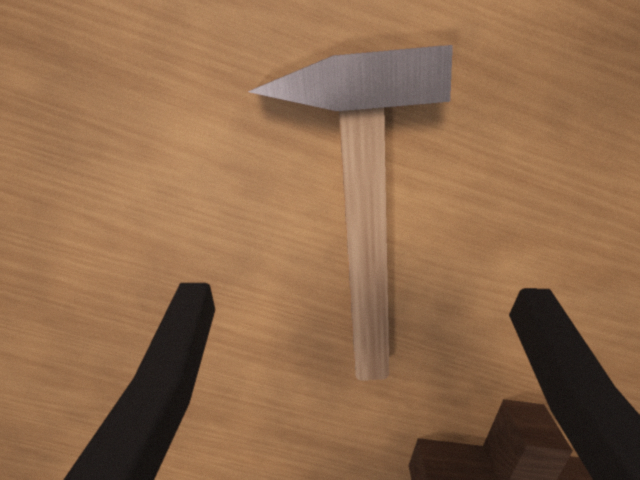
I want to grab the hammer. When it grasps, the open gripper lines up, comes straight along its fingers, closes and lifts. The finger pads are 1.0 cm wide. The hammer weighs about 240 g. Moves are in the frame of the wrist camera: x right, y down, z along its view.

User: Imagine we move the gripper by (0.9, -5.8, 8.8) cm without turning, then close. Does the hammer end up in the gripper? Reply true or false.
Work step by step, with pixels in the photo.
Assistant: Open fingertips: (283, 142) and (443, 144)
Their height above the table: 0.8 cm
Way in: clear.
The fingers overlap it by 0.9 cm from their tips.
Width at the pads: 1.9 cm
Once gripped, the pads press on it about 5° from head-on.
Weight: about 240 g
Center of mass: (366, 102)
The pads can hold that.
Answer: true

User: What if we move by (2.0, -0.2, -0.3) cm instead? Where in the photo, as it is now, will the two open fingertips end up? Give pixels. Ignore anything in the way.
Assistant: (295, 290) and (605, 295)

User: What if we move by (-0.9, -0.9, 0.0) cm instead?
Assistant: (173, 258) and (474, 263)

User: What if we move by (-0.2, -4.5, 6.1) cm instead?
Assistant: (249, 159) and (436, 162)

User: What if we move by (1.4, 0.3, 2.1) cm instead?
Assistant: (279, 298) and (528, 302)
